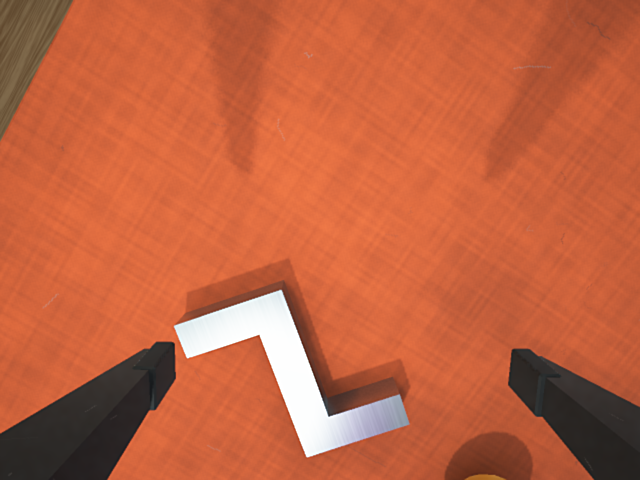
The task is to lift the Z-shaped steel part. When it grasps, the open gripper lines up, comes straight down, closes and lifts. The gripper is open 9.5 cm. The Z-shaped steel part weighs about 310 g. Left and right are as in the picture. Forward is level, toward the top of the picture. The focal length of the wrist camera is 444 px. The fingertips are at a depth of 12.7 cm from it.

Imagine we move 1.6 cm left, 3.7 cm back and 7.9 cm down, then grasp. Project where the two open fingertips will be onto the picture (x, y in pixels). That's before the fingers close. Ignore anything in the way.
(196, 362) and (397, 366)

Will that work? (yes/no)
yes
